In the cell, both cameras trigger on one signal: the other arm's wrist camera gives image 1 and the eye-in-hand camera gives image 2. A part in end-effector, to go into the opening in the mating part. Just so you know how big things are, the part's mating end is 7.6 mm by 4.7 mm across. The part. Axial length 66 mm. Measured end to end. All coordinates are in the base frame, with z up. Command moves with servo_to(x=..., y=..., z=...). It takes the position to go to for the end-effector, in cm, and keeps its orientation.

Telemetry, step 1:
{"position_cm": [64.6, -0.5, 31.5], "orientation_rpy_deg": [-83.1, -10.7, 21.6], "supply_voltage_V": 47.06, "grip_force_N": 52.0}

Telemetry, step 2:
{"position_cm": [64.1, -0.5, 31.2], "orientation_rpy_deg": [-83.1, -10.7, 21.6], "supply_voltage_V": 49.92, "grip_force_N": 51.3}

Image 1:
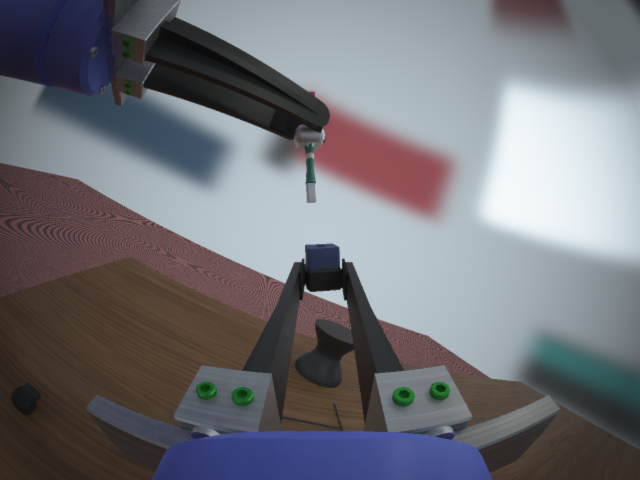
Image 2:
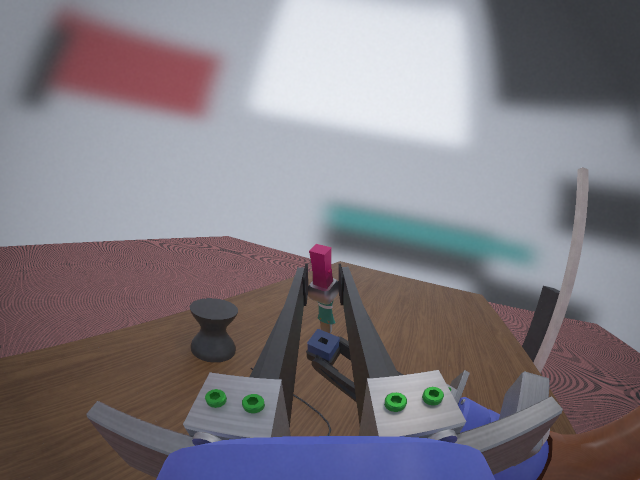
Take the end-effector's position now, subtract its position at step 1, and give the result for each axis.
[-0.5, 0.0, -0.3]
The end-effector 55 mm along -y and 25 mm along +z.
servo_to(x=64.1, y=-6.0, z=33.7)
